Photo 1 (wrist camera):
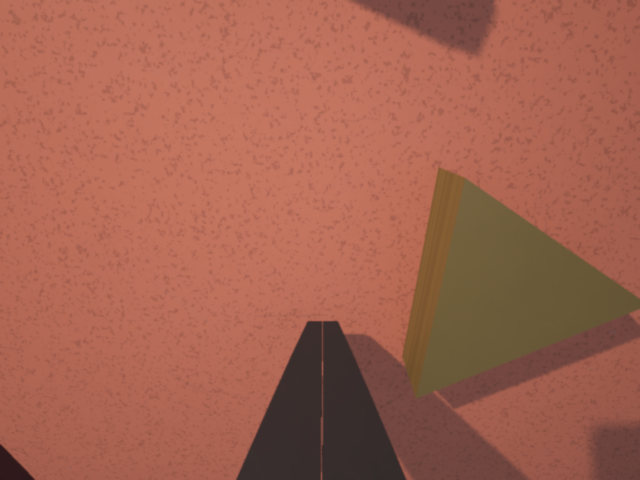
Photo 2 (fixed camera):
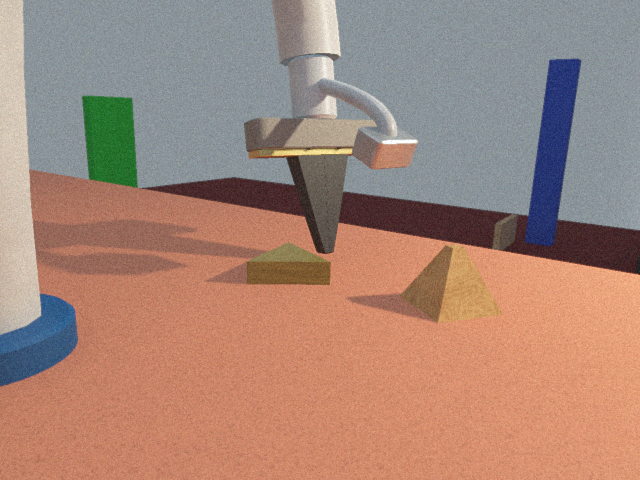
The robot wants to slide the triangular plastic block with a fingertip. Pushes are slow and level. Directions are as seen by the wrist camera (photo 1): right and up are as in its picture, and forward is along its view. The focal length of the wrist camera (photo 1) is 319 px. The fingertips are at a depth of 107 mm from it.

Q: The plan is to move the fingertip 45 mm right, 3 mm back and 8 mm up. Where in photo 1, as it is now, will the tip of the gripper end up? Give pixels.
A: (460, 313)

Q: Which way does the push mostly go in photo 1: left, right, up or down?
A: right

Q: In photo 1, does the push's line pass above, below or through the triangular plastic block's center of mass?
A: Below it

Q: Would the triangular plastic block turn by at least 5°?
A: Yes
